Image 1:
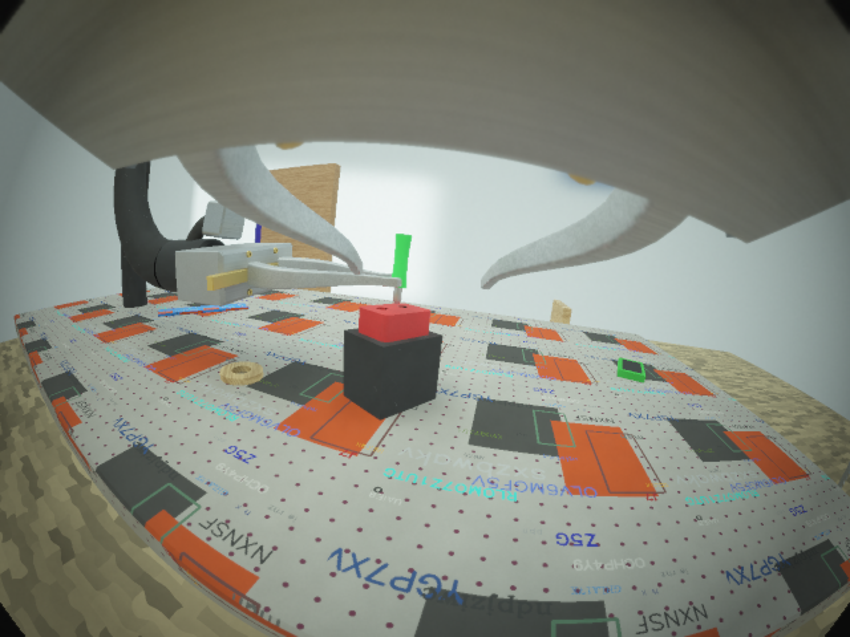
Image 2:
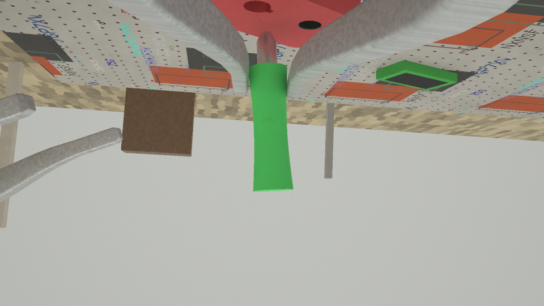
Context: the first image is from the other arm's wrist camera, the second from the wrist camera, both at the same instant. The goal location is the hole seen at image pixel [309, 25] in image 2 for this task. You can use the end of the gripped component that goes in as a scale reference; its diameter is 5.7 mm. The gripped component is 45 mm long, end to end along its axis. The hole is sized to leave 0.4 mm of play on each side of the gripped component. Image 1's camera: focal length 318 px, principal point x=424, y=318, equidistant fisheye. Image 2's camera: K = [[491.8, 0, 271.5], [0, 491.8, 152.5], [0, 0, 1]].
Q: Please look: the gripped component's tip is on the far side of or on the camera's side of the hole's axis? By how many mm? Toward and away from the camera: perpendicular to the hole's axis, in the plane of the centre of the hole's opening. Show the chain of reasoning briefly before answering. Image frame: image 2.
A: Image 2: tip at x=265, y=33, hole at x=309, y=25
Image 1: tip at x=396, y=303, hole at x=403, y=306
Let g be the gap along the axis, d the offset away from image 2's camera, and s the offset to the right in image 2
s ≈ -12.5 mm
In image 2 it looks 2.4 mm out along the axis: 0.93 g + 0.37 d + 0.02 s = 2.4
In image 1 it looks -4.4 mm across the axis (right is positive): 0.99 d + 0.15 s = -4.4
Solving: g = 3.9 mm, d = -2.6 mm
Answer: Camera's side, 2.6 mm
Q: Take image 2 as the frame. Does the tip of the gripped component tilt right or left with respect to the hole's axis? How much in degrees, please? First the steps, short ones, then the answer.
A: Tip at x=265, y=33
30 mm back along its center line: x=270, y=137
If it were straight, that would be at x=260, y=136
The difference has a component of 9.9 px right
At about 3.6 px/mm, that's 9.9 / 3.6 = 2.8 mm
Its back end leans asin(2.8 / 30) = 5° that way, so its tip points left
Answer: Left, 5 degrees
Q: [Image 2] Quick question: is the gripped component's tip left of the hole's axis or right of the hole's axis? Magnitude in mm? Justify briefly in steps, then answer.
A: Tip at x=265, y=33, hole at x=309, y=25
Gap along the axis ≈ 3.8 mm
Pushed straight in, it lands at x=266, y=20
Its miss has a component of 43.4 px left
Scale that way ≈ 3.47 px/mm
Offset = 43.4 / 3.47 = 12.5 mm
Answer: Left, 12.5 mm
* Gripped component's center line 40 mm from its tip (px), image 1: x=403, y=242
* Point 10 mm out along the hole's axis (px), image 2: x=308, y=58
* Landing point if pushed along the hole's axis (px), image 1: x=396, y=309
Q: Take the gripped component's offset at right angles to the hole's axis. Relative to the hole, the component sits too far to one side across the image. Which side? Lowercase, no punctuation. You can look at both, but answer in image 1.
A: left
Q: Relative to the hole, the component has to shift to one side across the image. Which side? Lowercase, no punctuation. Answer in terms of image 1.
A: right
